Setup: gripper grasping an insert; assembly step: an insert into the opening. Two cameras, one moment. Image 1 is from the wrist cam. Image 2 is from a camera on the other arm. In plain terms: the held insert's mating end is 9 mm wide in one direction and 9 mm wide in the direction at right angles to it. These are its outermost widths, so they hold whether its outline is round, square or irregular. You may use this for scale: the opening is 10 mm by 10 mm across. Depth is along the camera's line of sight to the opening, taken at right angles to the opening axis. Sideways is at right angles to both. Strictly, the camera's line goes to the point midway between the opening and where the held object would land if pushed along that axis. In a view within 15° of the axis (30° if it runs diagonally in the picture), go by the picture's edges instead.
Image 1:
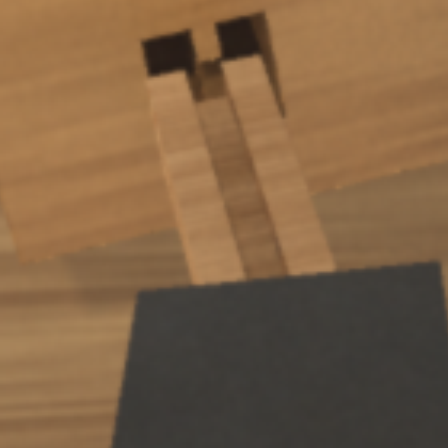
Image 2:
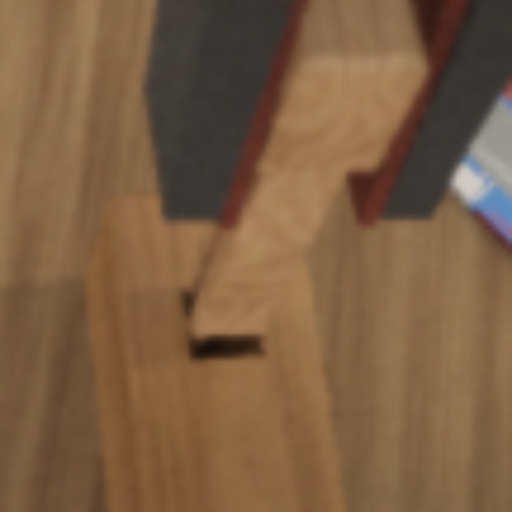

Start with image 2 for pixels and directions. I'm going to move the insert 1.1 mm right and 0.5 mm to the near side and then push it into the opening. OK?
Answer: Not yet. Twist the insert 2.2° counterclockwise, as seen from its tail end. Then make that move, and guide it straight in.
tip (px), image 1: (211, 115)
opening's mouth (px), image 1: (214, 81)
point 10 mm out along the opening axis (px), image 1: (235, 147)
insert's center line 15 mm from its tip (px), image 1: (244, 225)
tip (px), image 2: (224, 302)
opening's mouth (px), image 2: (223, 321)
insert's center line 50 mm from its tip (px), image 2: (313, 104)
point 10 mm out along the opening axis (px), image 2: (240, 290)
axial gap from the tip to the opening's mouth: 3.9 mm
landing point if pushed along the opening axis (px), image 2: (217, 314)
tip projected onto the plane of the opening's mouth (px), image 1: (203, 91)

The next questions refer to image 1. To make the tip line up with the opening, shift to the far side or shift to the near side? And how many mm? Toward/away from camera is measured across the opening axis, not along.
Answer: near side, 0.5 mm
